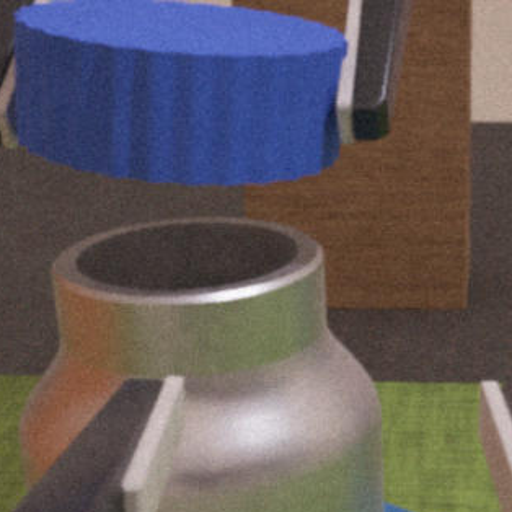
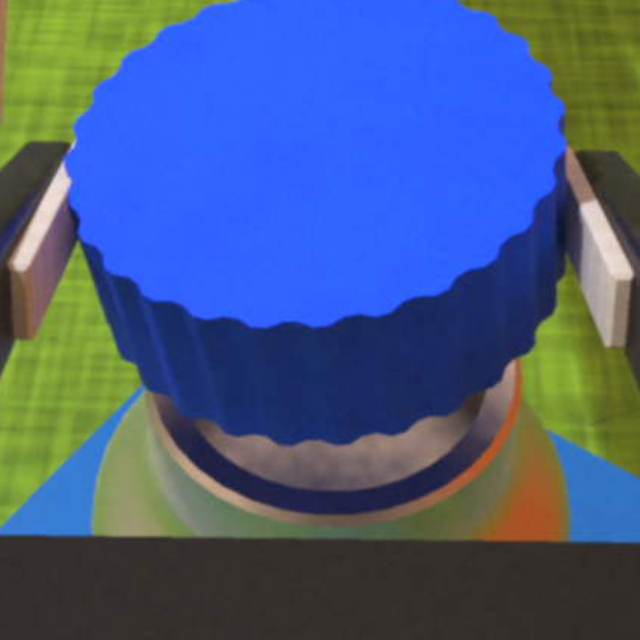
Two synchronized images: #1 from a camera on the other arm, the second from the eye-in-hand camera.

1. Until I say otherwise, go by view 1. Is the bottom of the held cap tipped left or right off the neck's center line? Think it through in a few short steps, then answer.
Bottom at [180, 142]
20 mm back along its center line: [184, 24]
If it were straight, that would be at [170, 24]
The difference has a component of 13.8 px right
At about 5.95 px/mm, that's 13.8 / 5.95 = 2.3 mm
Its upper end leans asin(2.3 / 20) = 7° that way, so its bottom points left
Answer: Left
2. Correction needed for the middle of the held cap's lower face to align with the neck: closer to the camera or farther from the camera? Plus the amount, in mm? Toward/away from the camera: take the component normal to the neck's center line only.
Closer, 0.1 mm
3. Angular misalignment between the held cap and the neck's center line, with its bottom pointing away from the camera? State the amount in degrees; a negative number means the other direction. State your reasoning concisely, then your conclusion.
If it were straight, the held cap would be seen about 78° from end-on
It's seen about 77° from end-on
Its upper end leans 78 - 77 = 1° closer to the camera, so its bottom points farther from the camera
Answer: +1
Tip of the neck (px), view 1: [188, 253]
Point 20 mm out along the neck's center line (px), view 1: [178, 144]
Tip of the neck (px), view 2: [333, 361]
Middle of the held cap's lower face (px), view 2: [332, 255]
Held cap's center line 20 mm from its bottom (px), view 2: [312, 134]
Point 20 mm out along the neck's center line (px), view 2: [334, 255]
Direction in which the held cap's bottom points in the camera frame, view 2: [0.10, 0.69, 0.71]
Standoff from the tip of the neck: 20.2 mm
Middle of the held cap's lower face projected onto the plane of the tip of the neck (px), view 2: [331, 362]
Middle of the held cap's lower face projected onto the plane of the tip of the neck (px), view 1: [189, 253]
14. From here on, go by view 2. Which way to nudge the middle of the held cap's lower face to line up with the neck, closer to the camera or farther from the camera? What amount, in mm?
Farther, 0.2 mm
